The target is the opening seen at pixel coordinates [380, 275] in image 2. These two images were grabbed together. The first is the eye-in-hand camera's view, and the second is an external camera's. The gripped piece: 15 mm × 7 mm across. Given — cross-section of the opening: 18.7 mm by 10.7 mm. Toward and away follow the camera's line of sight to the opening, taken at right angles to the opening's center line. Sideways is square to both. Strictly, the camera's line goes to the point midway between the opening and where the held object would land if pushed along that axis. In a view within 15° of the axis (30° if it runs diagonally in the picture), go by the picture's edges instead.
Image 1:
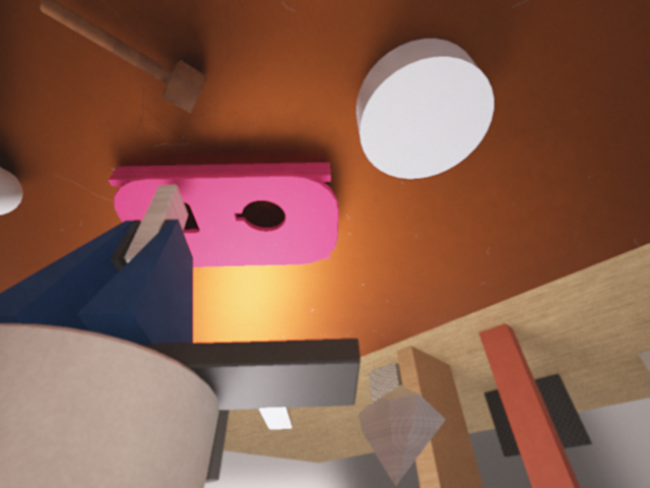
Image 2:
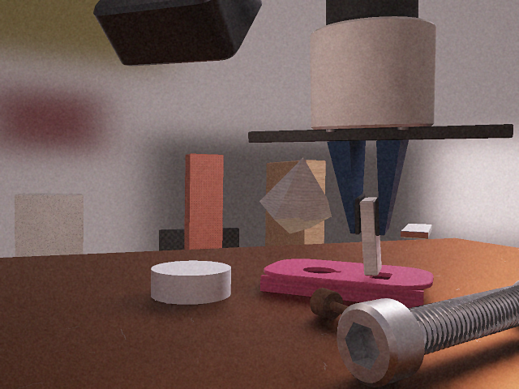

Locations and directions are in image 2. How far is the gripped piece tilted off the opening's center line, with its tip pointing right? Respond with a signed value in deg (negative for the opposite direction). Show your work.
Tip at [373, 272]
30 mm back along its center line: [369, 215]
If it were straight, that would be at [374, 214]
The difference has a component of 4.6 px left
At about 1.99 px/mm, that's 4.6 / 1.99 = 2.3 mm
Its tail end leans asin(2.3 / 30) = 4° that way, so its tip points right
Answer: 4
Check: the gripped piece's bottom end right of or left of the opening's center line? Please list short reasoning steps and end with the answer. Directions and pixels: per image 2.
Tip at [373, 272], opening at [380, 275]
Gap along the axis ≈ 4.2 mm
Pushed straight in, it lands at [372, 280]
Its miss has a component of 7.9 px left
Scale that way ≈ 1.93 px/mm
Offset = 7.9 / 1.93 = 4.1 mm
Answer: left
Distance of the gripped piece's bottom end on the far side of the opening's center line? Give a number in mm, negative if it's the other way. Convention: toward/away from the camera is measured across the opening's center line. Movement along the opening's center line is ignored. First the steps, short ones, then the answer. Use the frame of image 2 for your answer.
Image 2: tip at [373, 272], opening at [380, 275]
Image 1: tip at [174, 200], opening at [182, 218]
Let g be the gap along the axis, d the offset away from image 2's camera, and s the offset to the right in image 2
s ≈ -4.1 mm
In image 2 it looks 1.5 mm out along the axis: 0.98 g + 0.19 d = 1.5
In image 1 it looks -5.1 mm across the axis (right is positive): 0.61 d - 0.79 s = -5.1
Solving: g = 4.2 mm, d = -13.7 mm
Answer: -13.7
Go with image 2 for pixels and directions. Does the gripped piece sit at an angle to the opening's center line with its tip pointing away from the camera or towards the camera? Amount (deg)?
5 degrees away
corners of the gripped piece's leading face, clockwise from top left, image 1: [160, 186], [175, 185], [186, 213], [172, 214]
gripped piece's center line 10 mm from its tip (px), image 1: [167, 216]
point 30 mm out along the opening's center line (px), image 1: [162, 275]
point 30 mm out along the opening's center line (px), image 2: [382, 221]
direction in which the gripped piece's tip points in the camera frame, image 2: [0.08, 0.99, 0.10]
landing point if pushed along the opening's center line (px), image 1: [176, 193]
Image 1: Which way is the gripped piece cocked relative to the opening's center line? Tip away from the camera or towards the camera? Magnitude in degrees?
7 degrees away
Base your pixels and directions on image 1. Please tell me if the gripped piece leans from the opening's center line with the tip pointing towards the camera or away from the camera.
away
